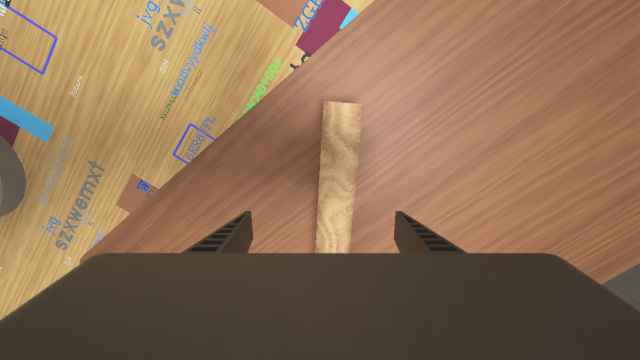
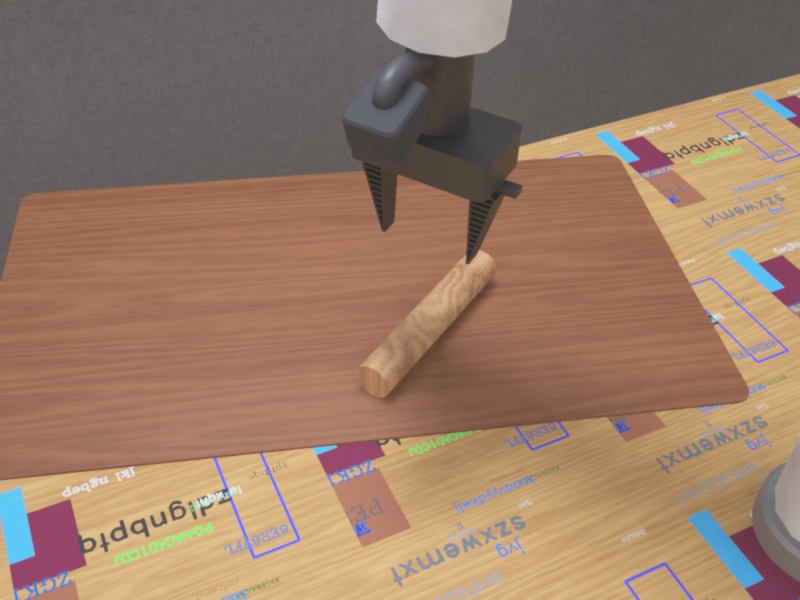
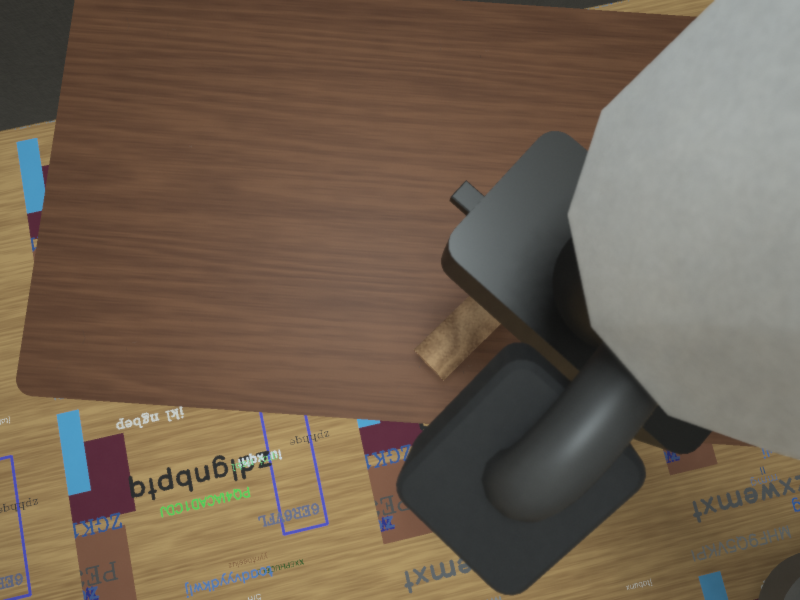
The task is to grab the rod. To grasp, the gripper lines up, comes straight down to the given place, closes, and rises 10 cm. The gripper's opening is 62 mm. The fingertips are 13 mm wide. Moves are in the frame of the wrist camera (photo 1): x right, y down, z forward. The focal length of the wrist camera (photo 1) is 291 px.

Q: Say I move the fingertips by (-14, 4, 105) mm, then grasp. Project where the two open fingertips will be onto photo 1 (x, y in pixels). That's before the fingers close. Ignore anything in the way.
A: (264, 209) and (342, 209)

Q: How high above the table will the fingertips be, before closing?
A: 19 mm

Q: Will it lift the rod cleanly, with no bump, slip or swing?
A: No
